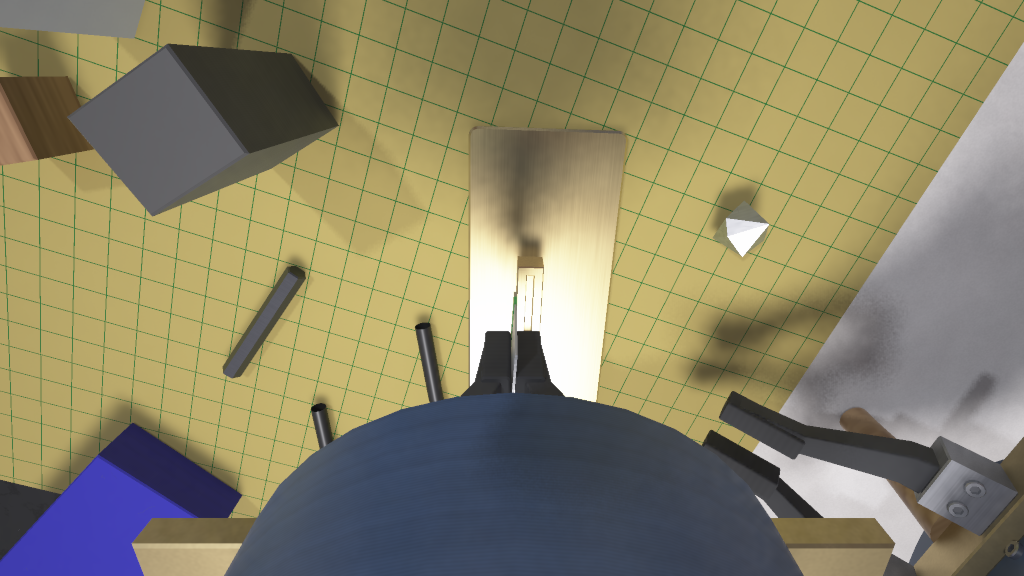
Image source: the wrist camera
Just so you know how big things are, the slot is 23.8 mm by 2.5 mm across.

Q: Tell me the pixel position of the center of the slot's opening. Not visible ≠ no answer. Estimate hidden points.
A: (528, 306)

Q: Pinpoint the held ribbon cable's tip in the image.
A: (513, 322)

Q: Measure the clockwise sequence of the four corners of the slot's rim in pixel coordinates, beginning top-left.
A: (527, 276), (534, 276), (530, 336), (524, 336)

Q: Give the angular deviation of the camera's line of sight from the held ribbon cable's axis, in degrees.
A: 27°

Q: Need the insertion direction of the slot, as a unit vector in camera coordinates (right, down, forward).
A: [0.00, -0.39, 0.92]

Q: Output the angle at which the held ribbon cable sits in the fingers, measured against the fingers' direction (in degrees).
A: 0°

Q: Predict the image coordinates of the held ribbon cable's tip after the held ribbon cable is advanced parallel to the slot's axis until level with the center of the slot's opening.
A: (512, 306)

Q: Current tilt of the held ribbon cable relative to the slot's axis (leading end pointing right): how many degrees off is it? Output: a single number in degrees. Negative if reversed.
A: 0

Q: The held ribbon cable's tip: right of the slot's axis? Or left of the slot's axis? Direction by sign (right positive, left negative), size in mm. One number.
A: -6

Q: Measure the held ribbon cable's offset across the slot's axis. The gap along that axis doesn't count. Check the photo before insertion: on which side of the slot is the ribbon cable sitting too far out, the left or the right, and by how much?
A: The left, 6 mm

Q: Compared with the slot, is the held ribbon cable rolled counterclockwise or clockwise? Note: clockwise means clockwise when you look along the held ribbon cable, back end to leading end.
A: clockwise

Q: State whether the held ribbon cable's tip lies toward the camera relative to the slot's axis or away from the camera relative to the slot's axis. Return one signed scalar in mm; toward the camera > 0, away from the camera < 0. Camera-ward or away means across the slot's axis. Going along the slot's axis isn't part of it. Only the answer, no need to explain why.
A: 1

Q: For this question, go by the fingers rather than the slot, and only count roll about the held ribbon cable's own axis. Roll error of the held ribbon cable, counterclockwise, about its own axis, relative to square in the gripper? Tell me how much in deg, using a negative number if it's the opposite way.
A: -4

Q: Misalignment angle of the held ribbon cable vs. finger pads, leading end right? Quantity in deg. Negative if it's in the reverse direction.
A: 0

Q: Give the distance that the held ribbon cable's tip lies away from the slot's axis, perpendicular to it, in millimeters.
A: 6 mm
